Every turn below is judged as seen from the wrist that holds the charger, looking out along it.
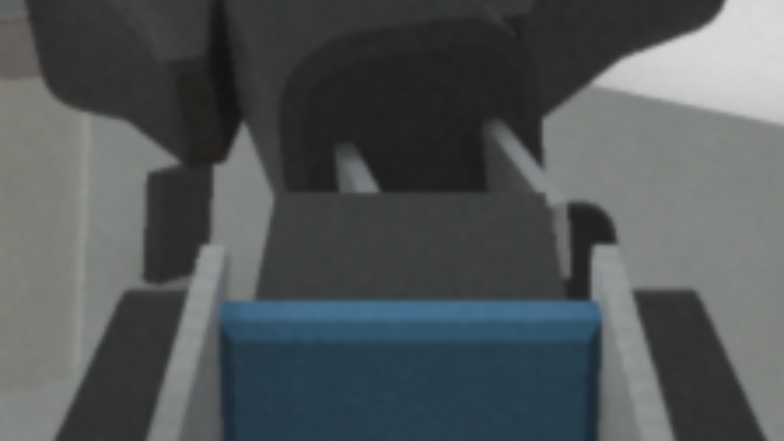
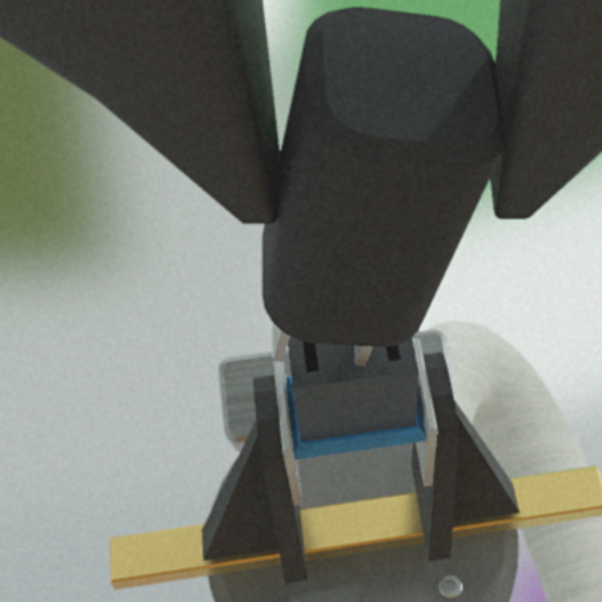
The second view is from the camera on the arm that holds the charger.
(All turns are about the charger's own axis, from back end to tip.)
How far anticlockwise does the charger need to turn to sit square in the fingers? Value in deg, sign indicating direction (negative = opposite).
-3.5
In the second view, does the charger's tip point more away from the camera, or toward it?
Away
